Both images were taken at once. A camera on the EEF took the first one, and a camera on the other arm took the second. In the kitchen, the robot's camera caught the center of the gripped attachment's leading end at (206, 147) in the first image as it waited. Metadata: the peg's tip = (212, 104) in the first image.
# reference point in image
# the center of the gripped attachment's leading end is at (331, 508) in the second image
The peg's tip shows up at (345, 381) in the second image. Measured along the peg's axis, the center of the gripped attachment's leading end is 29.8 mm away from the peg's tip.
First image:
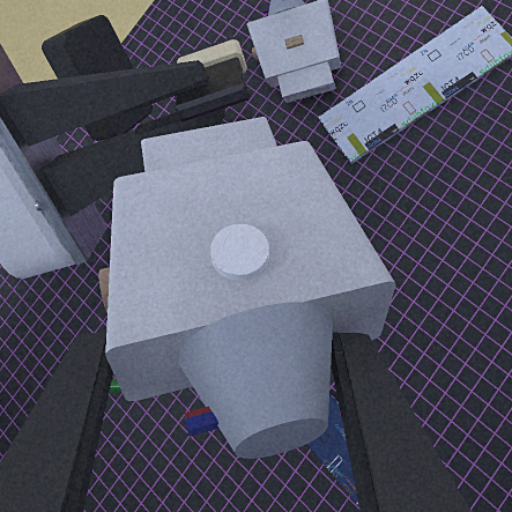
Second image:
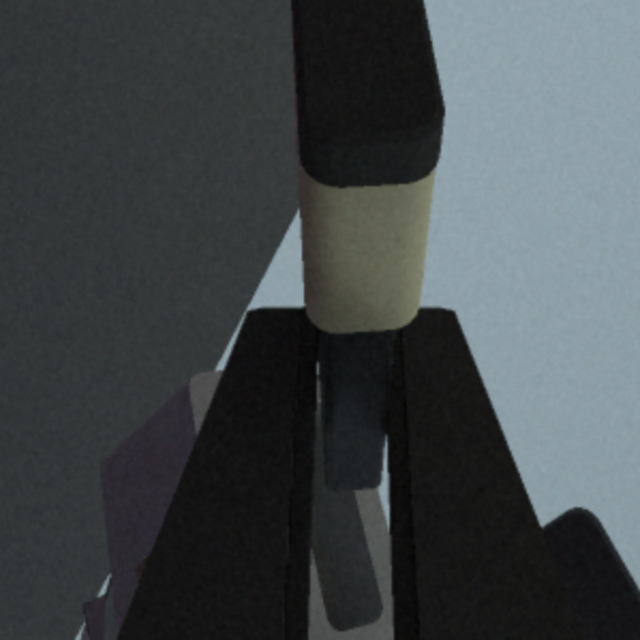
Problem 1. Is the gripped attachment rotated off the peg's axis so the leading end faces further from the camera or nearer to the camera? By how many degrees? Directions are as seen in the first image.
22° nearer
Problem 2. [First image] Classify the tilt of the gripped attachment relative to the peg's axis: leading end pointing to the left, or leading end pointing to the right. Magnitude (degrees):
9° left
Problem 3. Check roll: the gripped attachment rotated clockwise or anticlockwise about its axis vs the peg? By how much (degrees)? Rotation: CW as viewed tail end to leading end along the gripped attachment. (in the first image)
13° clockwise
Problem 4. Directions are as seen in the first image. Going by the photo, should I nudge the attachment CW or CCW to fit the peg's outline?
Nudge it 13° CCW.
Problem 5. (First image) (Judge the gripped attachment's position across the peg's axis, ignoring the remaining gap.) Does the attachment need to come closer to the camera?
Yes.
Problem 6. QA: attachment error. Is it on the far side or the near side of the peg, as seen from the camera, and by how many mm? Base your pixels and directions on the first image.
Far side, 2.5 mm
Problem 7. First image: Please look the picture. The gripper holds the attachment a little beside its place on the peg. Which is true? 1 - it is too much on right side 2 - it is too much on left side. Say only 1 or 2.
2
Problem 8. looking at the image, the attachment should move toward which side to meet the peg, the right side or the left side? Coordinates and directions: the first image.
the right side
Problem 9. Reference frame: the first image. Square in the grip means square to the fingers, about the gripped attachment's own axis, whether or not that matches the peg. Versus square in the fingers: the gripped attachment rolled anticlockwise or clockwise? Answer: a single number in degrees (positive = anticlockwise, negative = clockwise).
3
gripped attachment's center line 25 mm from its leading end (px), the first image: (224, 217)
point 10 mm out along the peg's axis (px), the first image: (213, 114)
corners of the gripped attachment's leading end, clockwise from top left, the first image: (140, 138), (266, 115), (266, 155), (149, 178)
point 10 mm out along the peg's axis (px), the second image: (343, 419)
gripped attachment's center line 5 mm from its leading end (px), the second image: (316, 520)
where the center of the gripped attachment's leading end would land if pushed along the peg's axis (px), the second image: (332, 407)
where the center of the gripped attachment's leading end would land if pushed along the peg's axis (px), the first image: (205, 111)
